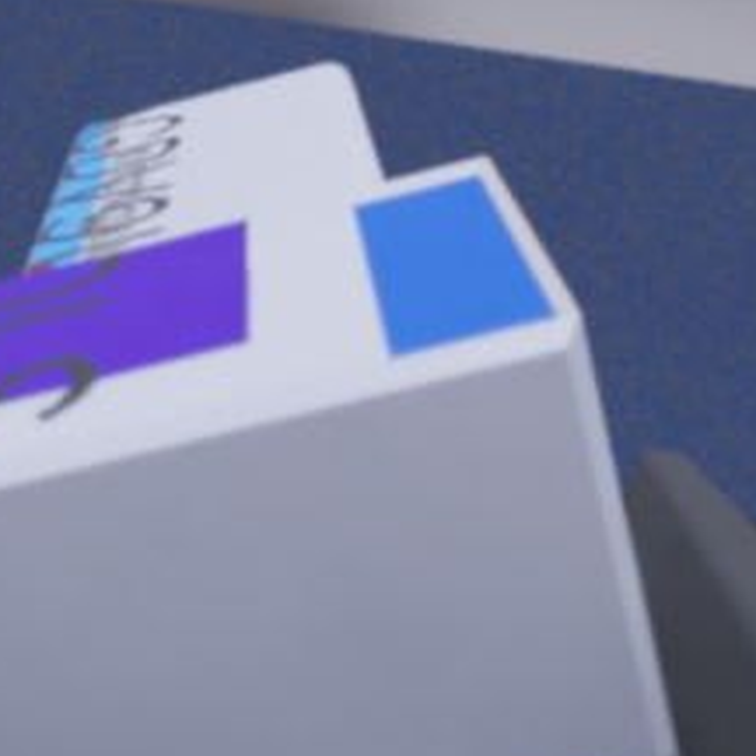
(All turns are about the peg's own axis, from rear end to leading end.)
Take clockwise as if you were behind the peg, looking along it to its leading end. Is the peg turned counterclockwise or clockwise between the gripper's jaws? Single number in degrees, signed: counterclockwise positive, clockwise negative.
15

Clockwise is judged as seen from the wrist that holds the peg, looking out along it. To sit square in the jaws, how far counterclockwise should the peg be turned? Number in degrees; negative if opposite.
-15

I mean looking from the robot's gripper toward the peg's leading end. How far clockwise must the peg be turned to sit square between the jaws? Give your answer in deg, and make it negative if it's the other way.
15

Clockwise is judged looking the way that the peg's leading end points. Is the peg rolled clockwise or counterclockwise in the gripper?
counterclockwise
